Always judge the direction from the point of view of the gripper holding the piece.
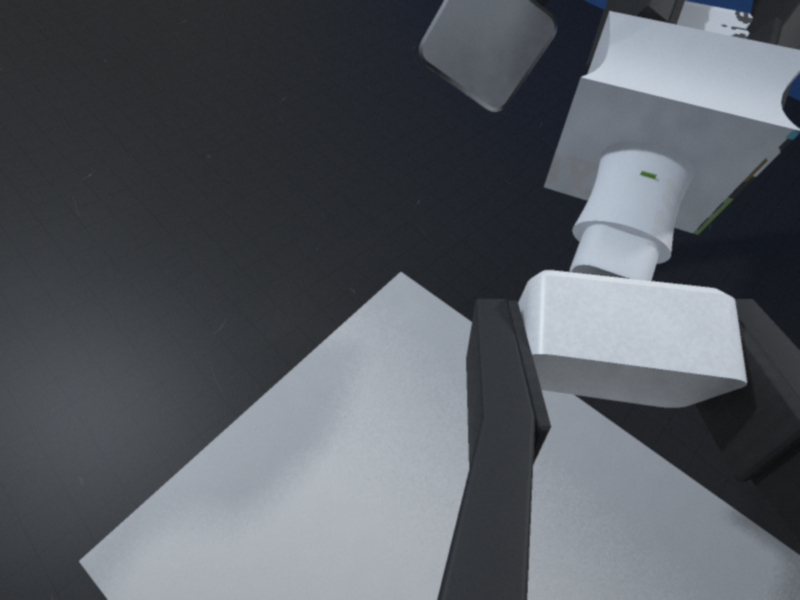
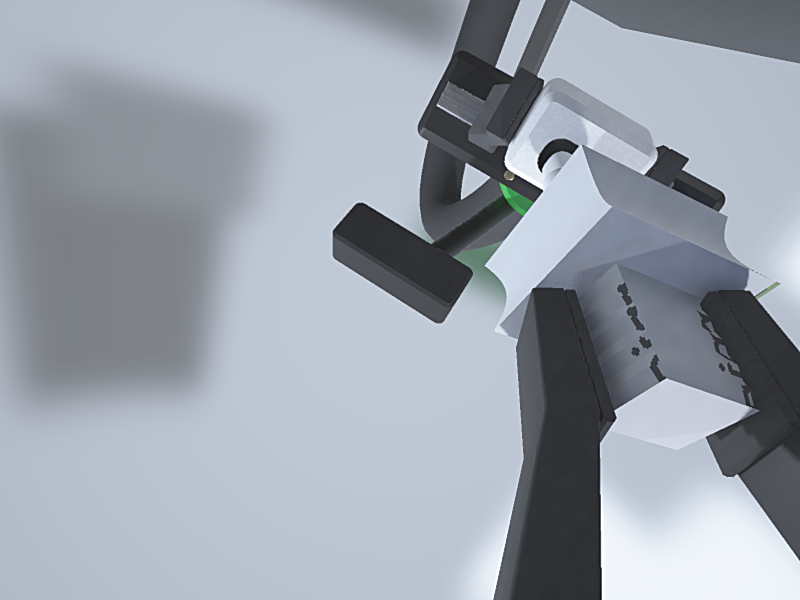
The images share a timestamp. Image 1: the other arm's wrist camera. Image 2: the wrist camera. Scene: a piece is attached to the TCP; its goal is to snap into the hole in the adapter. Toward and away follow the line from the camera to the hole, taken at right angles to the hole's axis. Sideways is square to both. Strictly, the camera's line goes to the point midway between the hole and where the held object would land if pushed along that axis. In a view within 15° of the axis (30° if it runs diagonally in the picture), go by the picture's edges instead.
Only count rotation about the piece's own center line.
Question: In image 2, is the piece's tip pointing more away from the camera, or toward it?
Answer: away

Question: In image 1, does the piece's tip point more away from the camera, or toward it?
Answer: toward

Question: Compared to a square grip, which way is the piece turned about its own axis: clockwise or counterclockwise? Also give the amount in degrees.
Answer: 25 degrees clockwise

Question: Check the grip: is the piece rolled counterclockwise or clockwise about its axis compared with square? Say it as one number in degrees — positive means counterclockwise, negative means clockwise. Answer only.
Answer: -25
